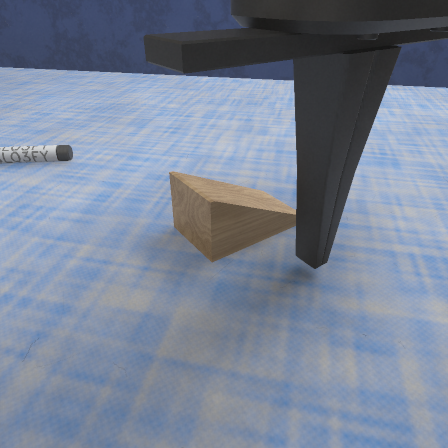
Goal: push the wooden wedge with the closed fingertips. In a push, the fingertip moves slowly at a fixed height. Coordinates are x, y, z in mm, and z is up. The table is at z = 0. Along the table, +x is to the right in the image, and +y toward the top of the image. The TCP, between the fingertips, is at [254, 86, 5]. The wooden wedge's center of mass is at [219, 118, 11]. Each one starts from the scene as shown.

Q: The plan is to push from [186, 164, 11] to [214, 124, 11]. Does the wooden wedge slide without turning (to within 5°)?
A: Yes

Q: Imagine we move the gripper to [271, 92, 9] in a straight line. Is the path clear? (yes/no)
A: yes

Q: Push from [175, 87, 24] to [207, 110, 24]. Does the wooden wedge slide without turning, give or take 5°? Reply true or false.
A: true

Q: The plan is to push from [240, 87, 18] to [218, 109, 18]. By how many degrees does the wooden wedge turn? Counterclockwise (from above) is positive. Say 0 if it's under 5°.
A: -9

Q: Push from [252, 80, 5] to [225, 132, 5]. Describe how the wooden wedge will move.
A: It slides, and turns counterclockwise by about 40° (seen from above).

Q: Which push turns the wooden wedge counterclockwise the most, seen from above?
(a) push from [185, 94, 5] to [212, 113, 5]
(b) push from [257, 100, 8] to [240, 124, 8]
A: (b)

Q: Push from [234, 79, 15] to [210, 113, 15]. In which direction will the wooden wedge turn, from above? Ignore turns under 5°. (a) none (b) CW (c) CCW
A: b

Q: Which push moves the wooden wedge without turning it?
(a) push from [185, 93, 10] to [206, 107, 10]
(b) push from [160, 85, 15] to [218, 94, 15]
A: (a)
